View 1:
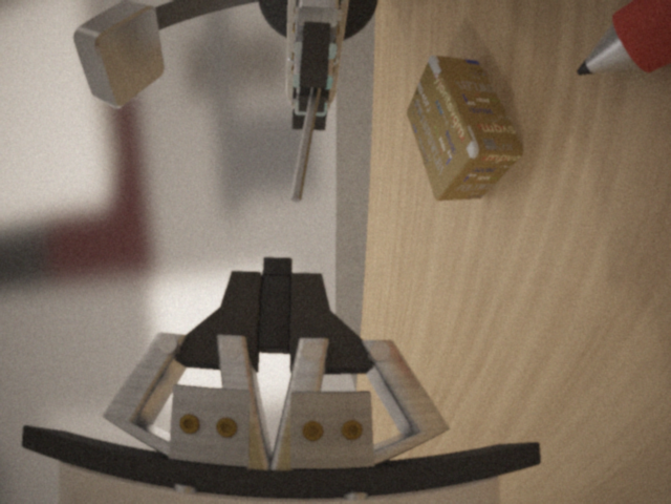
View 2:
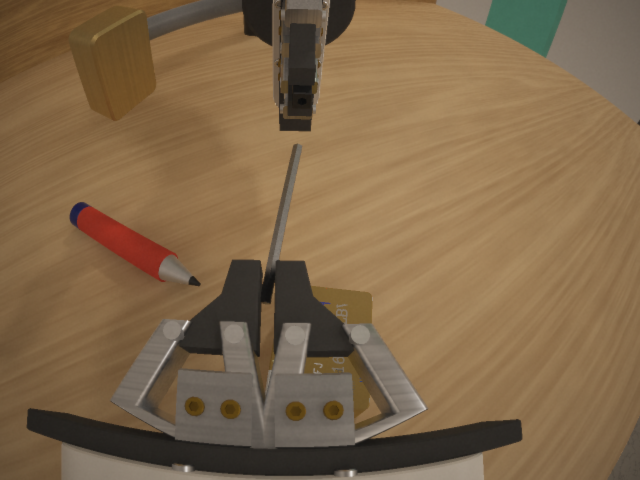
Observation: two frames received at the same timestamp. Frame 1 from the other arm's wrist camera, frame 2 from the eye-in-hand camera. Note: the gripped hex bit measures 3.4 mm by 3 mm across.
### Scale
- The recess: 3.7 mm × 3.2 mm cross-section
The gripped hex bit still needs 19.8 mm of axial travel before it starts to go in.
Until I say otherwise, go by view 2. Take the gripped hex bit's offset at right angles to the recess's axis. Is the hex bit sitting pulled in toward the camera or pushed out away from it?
Pushed out away from the camera, 4 mm.
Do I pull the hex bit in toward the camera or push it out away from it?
Pull it in toward the camera, 4 mm.
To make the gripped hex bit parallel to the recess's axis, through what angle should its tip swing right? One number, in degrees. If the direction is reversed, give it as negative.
-11
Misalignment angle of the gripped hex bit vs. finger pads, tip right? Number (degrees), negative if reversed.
9
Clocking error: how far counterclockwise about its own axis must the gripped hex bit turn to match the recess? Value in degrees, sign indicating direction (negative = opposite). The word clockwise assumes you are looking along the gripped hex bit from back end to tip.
0
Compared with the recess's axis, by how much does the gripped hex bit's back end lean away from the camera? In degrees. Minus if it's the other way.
6
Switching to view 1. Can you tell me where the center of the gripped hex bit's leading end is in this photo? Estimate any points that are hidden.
[295, 200]
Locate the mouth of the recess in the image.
[278, 262]
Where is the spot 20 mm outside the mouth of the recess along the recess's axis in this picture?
[282, 202]
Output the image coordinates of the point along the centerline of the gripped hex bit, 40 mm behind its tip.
[313, 100]
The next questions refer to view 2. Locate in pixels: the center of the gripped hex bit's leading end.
[297, 146]
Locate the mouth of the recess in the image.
[302, 101]
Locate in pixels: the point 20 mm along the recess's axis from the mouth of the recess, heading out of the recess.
[303, 138]
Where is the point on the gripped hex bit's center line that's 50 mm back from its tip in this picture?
[267, 292]
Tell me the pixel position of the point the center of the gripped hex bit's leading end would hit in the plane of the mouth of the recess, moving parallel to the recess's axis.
[297, 109]
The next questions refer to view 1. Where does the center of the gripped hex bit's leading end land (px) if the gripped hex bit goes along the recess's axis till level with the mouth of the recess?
[292, 260]
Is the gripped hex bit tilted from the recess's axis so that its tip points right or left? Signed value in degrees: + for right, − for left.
-6
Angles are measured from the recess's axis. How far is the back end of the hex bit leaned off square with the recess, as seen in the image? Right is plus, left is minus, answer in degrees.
6°
